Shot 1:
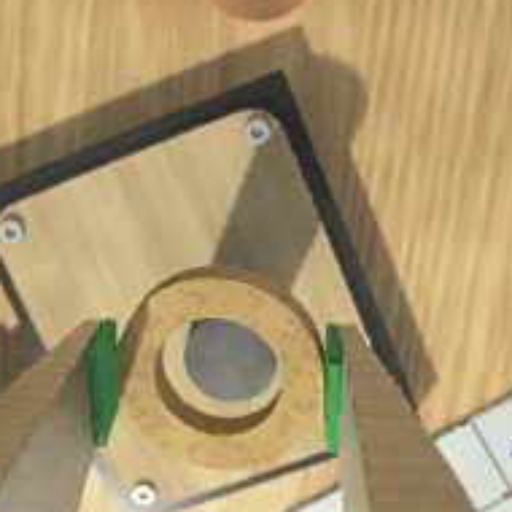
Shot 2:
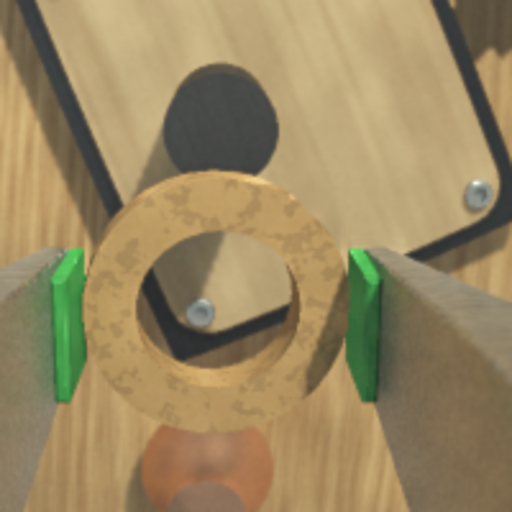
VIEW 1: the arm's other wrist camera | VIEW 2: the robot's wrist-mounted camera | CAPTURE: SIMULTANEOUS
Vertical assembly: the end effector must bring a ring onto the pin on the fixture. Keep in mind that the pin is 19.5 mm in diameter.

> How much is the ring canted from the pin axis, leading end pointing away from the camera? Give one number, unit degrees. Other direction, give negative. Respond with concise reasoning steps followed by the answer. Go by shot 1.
Leading end at (224,361)
10 mm back along its center line: (213,387)
If it were straight, that would be at (220,387)
The difference has a component of 1.4 px away from the camera
At about 5.9 px/mm, that's 1.4 / 5.9 = 0.2 mm
Its rear end leans asin(0.2 / 10) = 1° that way, so its leading end points toward the camera
=> -1
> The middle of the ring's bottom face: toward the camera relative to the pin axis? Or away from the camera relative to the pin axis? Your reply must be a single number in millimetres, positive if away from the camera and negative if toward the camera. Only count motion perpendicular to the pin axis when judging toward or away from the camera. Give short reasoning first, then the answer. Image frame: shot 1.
Leading end at (224,361), pin at (230,359)
Gap along the axis ≈ 39.3 mm
Pushed straight on, it lands at (236,283)
Its miss has a component of 76.4 px toward the camera
Scale that way ≈ 4.61 px/mm
Offset = 76.4 / 4.61 = 16.6 mm
=> -16.6
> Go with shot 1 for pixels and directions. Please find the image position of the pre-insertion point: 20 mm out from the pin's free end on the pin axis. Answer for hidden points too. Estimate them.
(225,401)
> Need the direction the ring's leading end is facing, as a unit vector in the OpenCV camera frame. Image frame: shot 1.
[0.03, -0.28, 0.96]
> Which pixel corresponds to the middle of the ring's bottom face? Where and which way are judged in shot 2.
(213,295)
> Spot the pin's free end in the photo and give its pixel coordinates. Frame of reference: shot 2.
(220,130)
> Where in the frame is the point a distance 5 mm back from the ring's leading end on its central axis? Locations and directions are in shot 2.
(217,307)
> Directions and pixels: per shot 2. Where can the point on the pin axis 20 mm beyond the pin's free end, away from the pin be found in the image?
(221,148)
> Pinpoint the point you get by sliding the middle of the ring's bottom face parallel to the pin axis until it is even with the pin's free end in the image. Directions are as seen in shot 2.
(214,227)
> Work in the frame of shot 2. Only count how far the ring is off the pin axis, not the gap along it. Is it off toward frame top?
No
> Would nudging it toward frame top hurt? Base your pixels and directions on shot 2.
No
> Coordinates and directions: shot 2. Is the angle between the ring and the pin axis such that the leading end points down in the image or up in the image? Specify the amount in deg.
down, 1 deg
